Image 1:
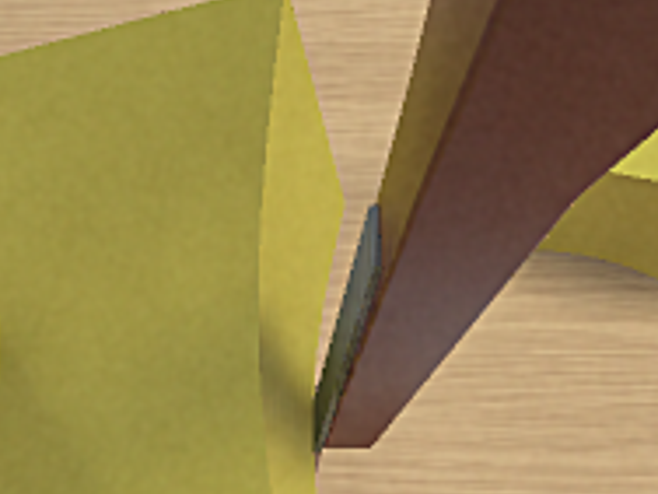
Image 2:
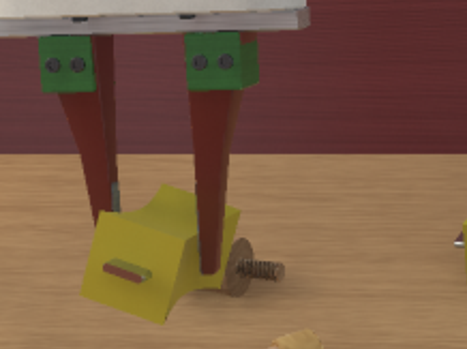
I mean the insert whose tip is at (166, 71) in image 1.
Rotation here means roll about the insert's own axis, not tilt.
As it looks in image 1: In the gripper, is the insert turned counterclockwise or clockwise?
counterclockwise

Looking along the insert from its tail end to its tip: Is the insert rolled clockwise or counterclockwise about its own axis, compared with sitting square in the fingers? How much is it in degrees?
counterclockwise, 18.4°

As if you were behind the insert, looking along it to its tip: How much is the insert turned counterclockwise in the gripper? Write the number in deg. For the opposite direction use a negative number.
18.4
